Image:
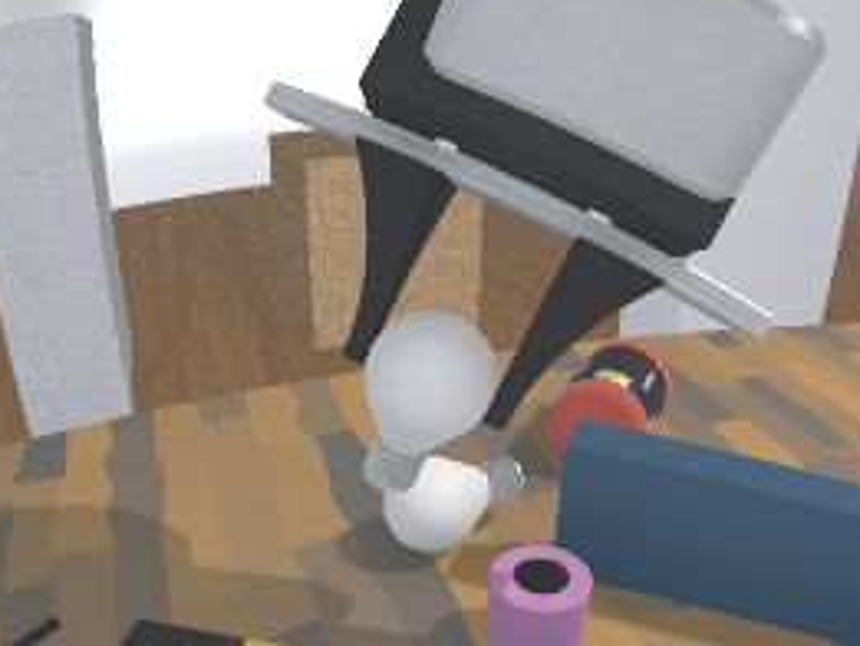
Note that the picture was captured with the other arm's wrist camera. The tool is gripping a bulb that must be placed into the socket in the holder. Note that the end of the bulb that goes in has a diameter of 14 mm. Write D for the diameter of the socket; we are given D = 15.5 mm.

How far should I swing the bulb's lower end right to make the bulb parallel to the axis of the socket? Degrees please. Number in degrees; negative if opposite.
20
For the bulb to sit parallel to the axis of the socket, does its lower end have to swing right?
yes
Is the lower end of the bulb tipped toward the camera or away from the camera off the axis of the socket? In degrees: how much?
7 deg away
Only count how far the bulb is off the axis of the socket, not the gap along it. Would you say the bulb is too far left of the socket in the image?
Yes
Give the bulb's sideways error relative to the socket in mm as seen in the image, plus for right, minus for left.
-40.2 mm
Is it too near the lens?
No
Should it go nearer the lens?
Yes
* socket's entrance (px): [541, 575]
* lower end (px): [388, 475]
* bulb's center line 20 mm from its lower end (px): [414, 415]
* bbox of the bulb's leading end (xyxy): [362, 457, 413, 494]
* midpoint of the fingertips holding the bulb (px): [423, 391]
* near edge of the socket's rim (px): [542, 594]
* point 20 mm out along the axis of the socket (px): [547, 514]
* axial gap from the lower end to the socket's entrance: 26.6 mm
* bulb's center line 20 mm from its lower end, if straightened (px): [385, 404]
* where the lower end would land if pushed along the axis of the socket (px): [391, 558]
